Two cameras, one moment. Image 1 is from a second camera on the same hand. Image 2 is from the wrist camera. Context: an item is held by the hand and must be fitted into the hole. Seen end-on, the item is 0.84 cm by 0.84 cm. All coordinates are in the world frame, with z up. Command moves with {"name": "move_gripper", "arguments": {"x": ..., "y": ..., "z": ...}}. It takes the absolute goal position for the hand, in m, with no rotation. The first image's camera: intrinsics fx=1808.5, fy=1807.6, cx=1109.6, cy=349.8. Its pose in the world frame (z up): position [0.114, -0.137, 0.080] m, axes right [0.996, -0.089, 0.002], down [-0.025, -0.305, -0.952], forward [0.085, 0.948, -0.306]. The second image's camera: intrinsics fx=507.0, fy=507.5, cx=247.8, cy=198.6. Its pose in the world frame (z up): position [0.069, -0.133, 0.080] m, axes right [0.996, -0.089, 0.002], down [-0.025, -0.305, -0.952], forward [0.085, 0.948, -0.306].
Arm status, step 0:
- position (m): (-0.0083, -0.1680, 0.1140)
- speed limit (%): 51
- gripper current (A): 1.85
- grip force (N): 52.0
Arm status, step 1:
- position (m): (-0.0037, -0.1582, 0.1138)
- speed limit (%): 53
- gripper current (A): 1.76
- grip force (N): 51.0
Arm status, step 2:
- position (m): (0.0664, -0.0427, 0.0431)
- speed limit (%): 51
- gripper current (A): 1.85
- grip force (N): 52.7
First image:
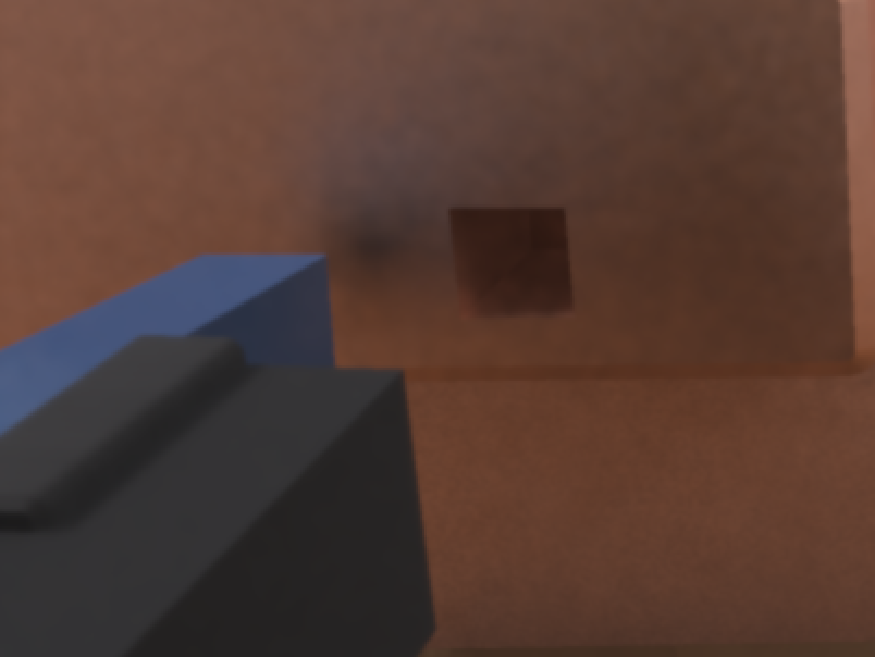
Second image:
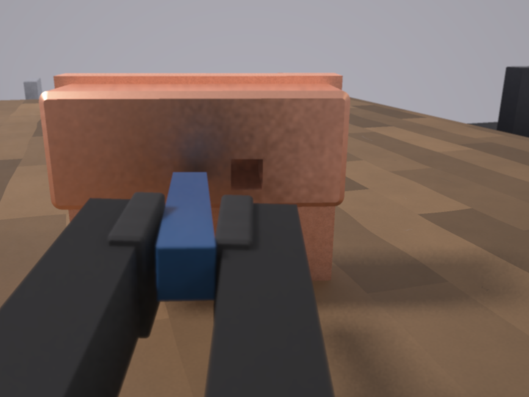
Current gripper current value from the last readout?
1.85 A
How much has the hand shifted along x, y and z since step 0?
(0.0747, 0.1253, -0.0709)
